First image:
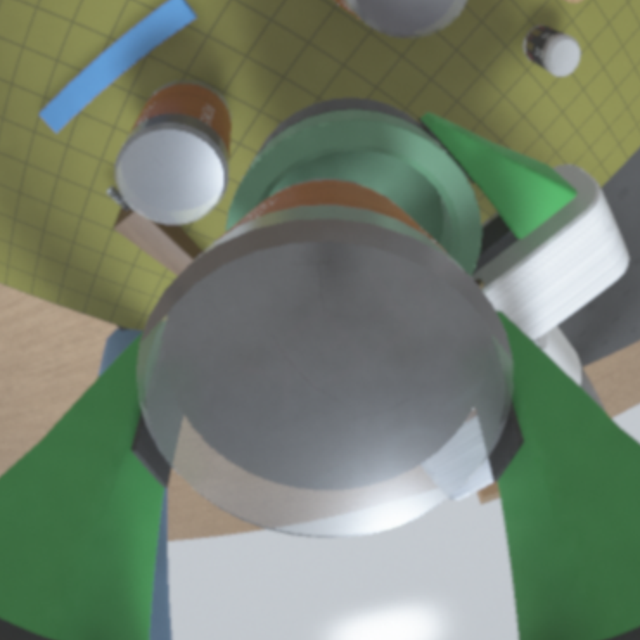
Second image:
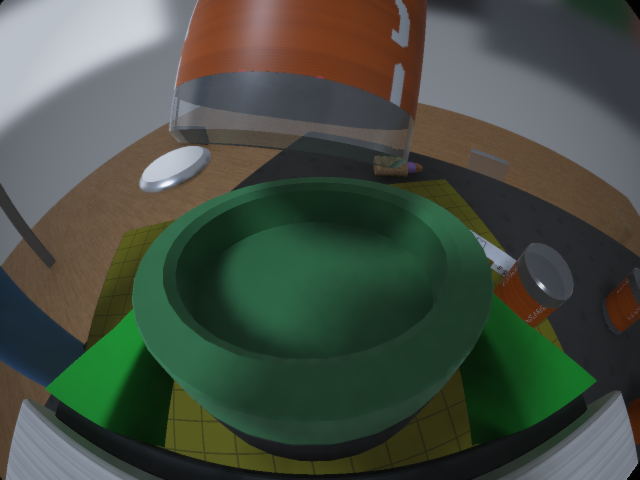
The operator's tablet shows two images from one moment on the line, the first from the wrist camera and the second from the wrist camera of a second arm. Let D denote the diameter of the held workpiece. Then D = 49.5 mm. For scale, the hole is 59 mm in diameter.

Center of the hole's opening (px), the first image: [355, 250]
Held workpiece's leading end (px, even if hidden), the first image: [328, 273]
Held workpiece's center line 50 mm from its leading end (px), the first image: [325, 374]
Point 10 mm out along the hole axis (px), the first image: [356, 268]
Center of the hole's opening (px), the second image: [309, 229]
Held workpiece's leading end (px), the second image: [287, 149]
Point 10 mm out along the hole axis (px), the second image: [307, 184]
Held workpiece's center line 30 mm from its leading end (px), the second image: [309, 25]
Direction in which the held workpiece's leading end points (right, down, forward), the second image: [-0.15, 0.92, 0.35]
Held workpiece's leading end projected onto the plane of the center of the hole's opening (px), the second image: [292, 215]
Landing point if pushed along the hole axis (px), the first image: [328, 244]
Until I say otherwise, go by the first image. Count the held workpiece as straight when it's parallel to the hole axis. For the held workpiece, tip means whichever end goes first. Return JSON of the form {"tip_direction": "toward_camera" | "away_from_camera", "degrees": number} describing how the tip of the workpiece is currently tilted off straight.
{"tip_direction": "away_from_camera", "degrees": 15}
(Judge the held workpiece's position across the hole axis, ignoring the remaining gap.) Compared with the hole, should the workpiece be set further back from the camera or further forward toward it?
Further back
